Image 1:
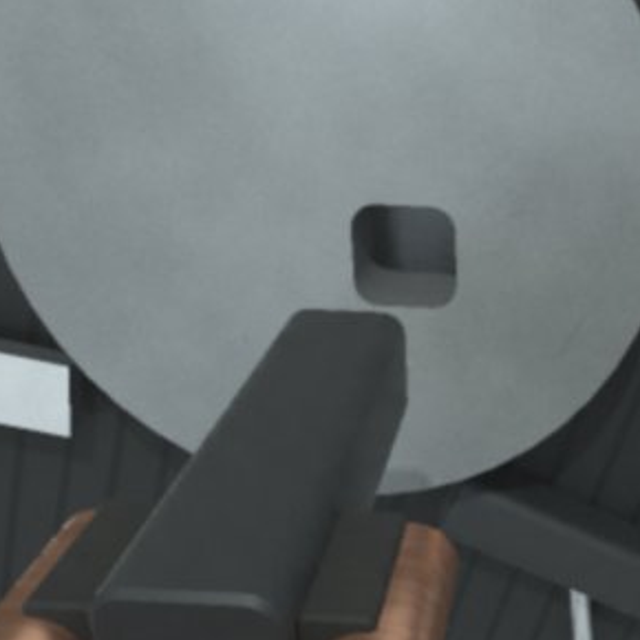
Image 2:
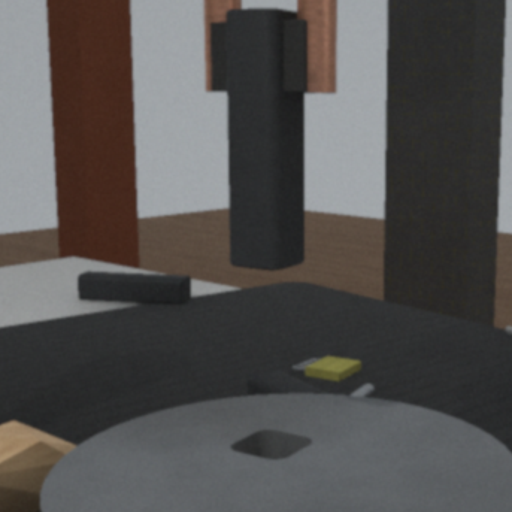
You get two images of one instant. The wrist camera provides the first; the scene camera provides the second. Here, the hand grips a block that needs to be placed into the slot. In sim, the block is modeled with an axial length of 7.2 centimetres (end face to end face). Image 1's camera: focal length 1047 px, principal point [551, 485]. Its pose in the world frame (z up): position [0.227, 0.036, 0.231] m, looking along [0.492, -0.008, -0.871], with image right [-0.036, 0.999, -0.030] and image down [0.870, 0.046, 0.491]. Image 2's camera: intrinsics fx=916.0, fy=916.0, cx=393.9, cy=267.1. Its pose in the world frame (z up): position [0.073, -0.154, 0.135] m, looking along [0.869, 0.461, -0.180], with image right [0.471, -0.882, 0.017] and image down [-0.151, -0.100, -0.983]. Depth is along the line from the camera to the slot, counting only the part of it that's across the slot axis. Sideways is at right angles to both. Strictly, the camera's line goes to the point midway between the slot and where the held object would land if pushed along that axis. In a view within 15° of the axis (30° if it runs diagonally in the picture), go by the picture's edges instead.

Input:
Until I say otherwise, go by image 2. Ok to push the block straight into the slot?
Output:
Yes. It's lined up and straight, so guide it straight in.
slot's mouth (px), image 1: [404, 257]
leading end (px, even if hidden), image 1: [349, 364]
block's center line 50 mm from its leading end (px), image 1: [258, 543]
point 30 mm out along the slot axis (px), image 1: [377, 310]
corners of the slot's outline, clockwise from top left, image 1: [349, 203], [455, 207], [456, 309], [355, 305]
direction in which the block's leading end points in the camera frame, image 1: [0.03, -0.49, 0.87]
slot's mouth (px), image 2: [271, 444]
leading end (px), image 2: [267, 264]
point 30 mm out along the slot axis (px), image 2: [271, 349]
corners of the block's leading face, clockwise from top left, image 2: [229, 265], [261, 257], [305, 263], [274, 271]
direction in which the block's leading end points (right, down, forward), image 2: [-0.02, 0.98, 0.18]
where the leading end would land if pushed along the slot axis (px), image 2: [269, 444]
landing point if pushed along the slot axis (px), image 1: [405, 253]
